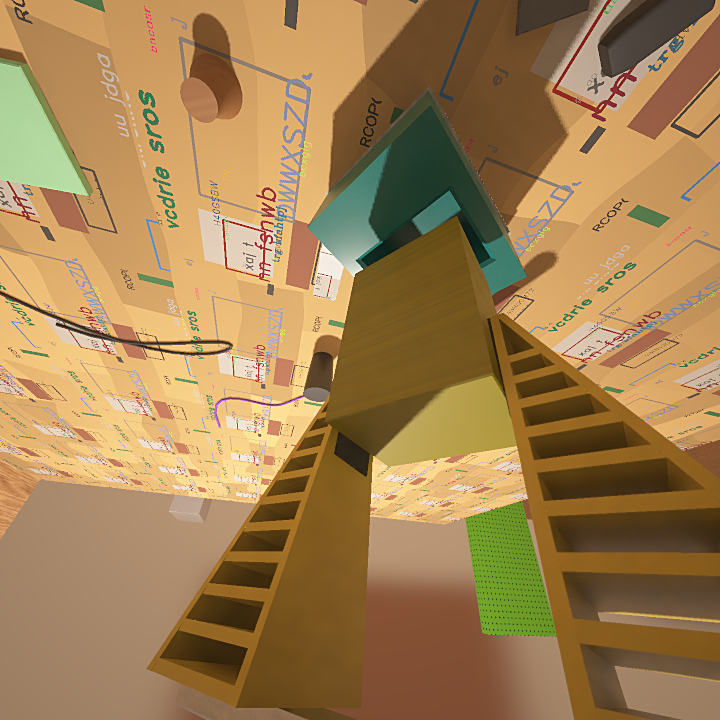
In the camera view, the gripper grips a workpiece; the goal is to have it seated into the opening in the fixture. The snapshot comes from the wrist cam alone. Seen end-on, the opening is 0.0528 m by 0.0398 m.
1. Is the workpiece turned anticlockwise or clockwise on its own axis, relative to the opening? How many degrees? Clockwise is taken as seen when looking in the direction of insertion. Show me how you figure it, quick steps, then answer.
Across its tip, its midline runs from (377, 300) to (472, 252)
Matched to the opening, that would run from (380, 303) to (469, 247)
So it's rolled about 7° clockwise
Answer: Clockwise, 7°
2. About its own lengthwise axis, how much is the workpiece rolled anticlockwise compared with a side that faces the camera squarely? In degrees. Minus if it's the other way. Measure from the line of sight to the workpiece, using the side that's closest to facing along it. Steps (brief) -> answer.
Across its tip, its midline runs from (377, 300) to (472, 252)
Square to the camera, that would run from (369, 283) to (476, 273)
So it's rolled about 25° anticlockwise
Answer: 25
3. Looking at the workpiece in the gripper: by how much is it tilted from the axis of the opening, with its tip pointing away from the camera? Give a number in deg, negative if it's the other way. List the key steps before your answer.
If it were straight, the workpiece would be seen about 31° from end-on
It's seen about 34° from end-on
Its rear end leans 34 - 31 = 3° further from the camera, so its tip points nearer to the camera
Answer: -3
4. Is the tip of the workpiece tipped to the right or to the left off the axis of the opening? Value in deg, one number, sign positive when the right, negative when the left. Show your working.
Tip at (420, 278)
50 mm back along its center line: (424, 357)
If it were straight, that would be at (420, 352)
The difference has a component of 3.9 px to the right
At about 2.81 px/mm, that's 3.9 / 2.81 = 1.4 mm
Its rear end leans asin(1.4 / 50) = 2° that way, so its tip points to the left
Answer: -2
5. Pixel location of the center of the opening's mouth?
(423, 260)
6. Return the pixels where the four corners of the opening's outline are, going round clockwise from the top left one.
(360, 260), (449, 191), (491, 259), (404, 310)
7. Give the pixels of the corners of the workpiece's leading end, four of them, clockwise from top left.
(356, 273), (455, 216), (486, 283), (395, 323)
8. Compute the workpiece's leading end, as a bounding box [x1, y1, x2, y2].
[356, 216, 486, 323]
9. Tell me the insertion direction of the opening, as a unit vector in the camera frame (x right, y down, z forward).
[0.14, -0.72, 0.68]
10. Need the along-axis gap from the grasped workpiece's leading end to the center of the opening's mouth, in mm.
18.2 mm
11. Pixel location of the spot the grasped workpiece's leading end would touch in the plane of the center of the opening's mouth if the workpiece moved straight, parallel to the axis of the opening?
(420, 259)
